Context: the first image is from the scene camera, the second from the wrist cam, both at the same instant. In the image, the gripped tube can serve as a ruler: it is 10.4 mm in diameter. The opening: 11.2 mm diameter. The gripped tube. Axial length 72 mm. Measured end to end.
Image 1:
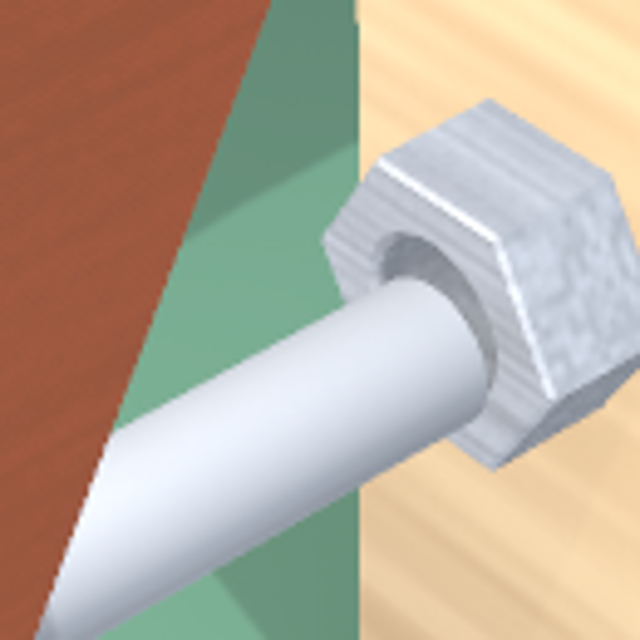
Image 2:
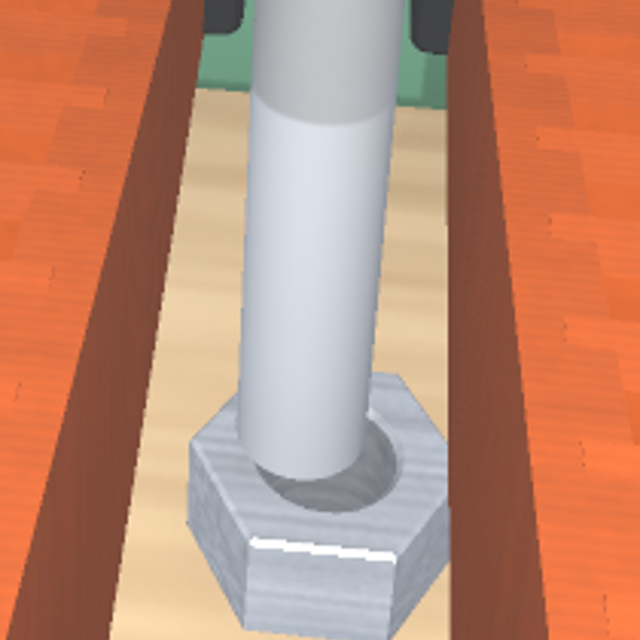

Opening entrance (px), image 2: (327, 451)
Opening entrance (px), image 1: (431, 318)
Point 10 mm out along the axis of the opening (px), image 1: (314, 384)
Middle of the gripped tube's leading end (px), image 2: (301, 428)
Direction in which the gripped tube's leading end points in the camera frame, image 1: [0.80, -0.41, 0.44]
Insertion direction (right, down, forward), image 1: [0.80, -0.42, 0.43]

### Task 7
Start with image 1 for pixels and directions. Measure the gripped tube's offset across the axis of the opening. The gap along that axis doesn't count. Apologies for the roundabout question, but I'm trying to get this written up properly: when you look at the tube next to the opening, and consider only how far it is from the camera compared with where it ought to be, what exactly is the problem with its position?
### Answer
It's too close to the camera

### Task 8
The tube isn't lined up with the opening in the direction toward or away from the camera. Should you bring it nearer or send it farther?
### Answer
Farther
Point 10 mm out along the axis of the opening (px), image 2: (336, 359)
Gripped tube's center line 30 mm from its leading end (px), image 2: (320, 133)

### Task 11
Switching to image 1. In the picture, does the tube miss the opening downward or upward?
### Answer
It misses downward in the picture.

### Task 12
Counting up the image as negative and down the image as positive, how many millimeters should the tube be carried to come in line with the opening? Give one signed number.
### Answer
-1.8 mm
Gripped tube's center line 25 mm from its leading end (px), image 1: (127, 521)
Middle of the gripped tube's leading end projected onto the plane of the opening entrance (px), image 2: (299, 447)
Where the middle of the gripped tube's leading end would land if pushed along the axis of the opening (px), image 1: (456, 337)
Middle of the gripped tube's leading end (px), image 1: (431, 351)

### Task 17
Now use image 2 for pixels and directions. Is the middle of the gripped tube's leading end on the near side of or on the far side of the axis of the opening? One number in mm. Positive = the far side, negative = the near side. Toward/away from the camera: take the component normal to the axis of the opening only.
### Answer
0.1
